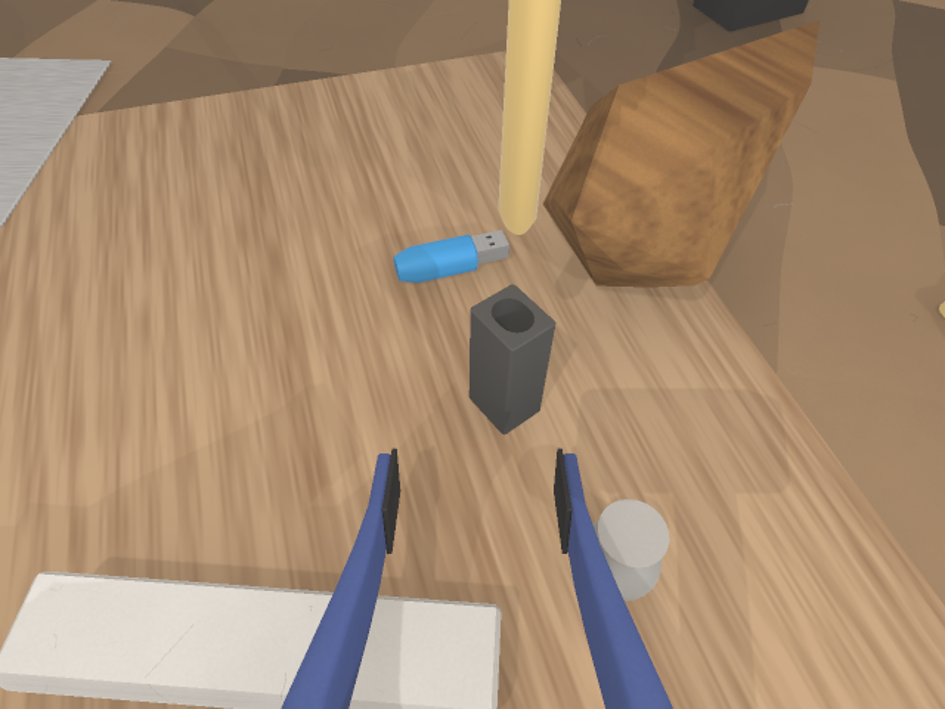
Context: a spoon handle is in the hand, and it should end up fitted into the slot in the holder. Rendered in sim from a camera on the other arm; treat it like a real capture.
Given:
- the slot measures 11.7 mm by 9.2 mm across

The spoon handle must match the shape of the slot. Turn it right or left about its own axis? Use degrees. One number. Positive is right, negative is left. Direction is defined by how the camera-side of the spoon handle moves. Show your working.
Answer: Across its leading end, its midline runs from [509, 230] to [523, 222]
Matched to the slot, that would run from [509, 230] to [523, 223]
So it's rolled about 0°
Final answer: 0
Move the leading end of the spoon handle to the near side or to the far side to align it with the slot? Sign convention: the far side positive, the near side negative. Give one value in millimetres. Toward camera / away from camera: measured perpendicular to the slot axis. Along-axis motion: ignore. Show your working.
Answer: Leading end at [516, 226], slot at [512, 315]
Gap along the axis ≈ 27.8 mm
Pushed straight in, it lands at [508, 311]
Its miss has a component of 3.8 px to the far side
Scale that way ≈ 3.03 px/mm
Offset = 3.8 / 3.03 = 1.3 mm
Final answer: -1.3
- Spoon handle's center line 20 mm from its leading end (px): [522, 146]
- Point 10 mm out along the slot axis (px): [515, 287]
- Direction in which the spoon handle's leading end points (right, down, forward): [-0.01, 0.60, 0.80]
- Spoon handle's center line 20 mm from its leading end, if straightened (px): [523, 147]
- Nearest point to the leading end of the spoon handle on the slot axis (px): [520, 231]
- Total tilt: 0°
